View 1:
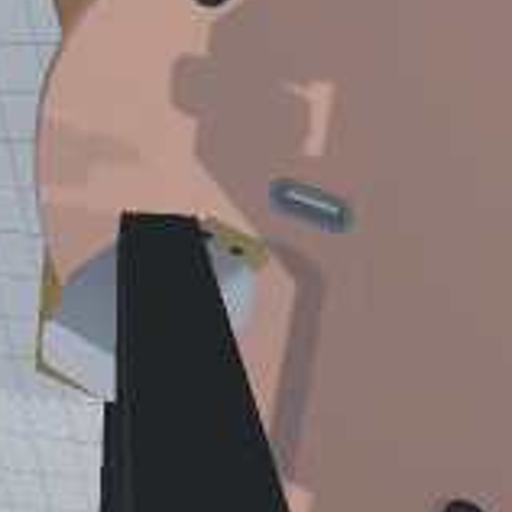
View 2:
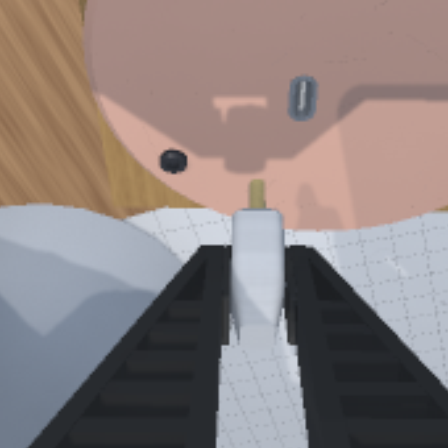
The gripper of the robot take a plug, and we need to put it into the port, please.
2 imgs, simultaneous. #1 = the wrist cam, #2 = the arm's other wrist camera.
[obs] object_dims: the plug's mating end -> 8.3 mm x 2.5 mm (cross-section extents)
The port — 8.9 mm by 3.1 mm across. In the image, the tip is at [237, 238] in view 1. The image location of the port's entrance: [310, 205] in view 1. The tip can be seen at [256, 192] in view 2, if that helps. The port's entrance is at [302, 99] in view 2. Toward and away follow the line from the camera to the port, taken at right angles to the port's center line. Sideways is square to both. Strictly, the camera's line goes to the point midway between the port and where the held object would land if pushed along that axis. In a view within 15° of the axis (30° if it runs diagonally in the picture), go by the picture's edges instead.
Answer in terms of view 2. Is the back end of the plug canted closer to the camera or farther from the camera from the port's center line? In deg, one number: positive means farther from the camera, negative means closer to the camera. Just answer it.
9
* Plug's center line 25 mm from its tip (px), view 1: [80, 360]
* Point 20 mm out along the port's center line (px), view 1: [241, 291]
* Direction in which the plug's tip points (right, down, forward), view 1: [0.59, -0.33, 0.74]
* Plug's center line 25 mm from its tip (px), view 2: [257, 336]
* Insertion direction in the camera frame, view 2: [-0.01, -0.73, 0.68]
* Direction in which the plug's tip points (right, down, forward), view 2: [-0.01, -0.83, 0.56]
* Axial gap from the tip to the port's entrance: 23 mm
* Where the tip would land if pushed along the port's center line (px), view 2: [256, 99]
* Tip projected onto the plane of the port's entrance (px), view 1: [318, 144]
